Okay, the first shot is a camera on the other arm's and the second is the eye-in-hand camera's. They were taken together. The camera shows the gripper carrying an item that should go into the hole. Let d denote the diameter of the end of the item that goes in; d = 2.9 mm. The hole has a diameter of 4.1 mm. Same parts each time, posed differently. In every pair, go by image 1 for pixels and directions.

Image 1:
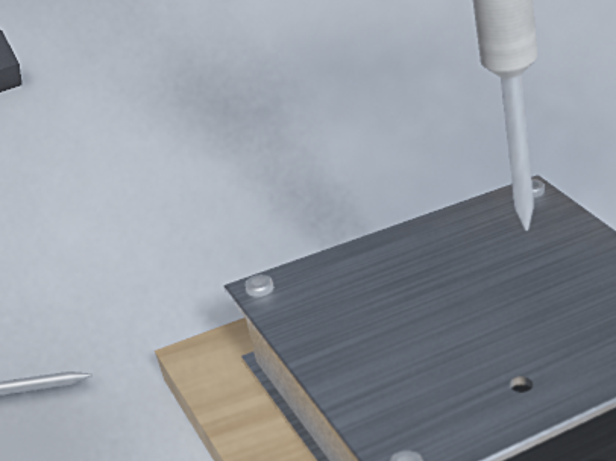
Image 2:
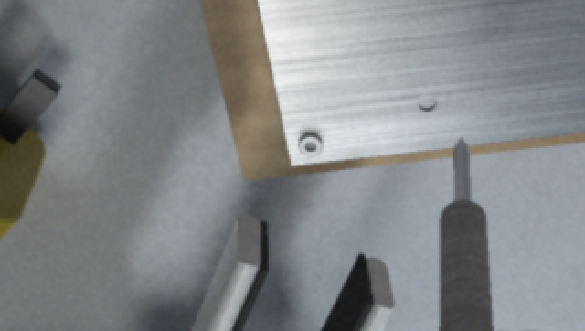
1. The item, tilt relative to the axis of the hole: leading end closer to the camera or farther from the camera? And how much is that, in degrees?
farther, 2 deg

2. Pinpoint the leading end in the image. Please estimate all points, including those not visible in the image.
[526, 229]

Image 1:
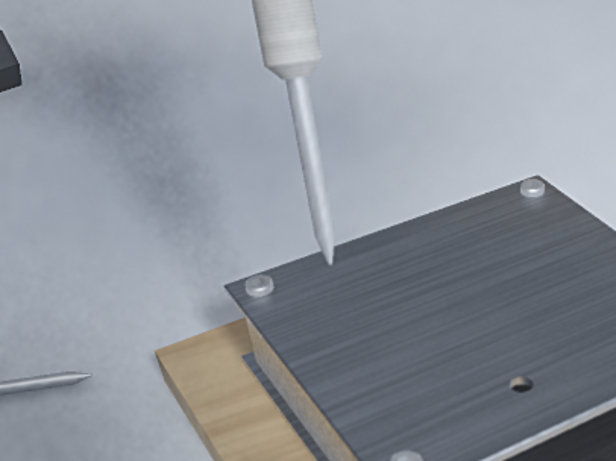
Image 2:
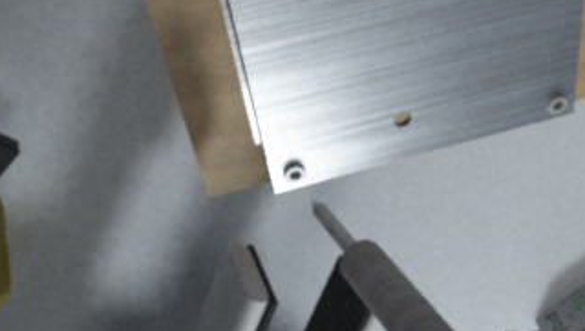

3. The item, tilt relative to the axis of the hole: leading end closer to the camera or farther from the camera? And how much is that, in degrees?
closer, 20 deg

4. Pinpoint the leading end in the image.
[330, 264]

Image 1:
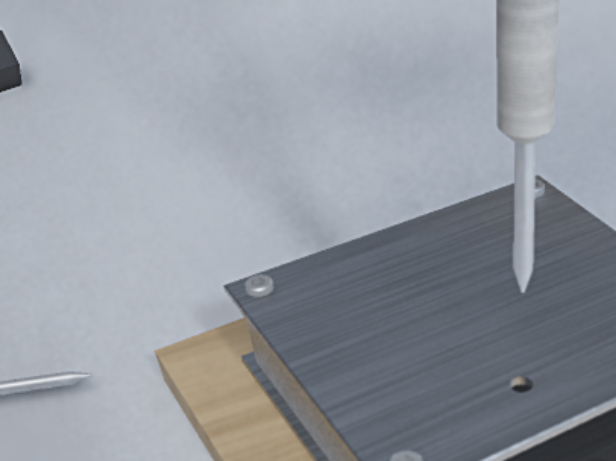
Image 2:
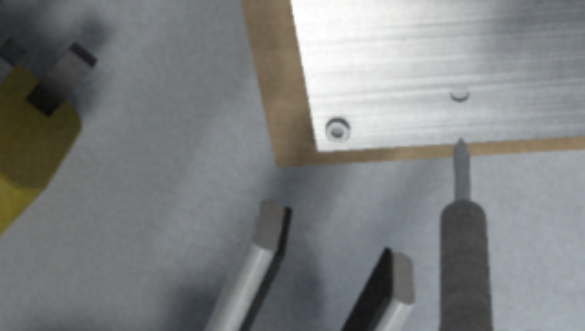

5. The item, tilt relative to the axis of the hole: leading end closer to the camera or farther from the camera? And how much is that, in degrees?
0 deg

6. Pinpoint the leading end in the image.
[522, 291]
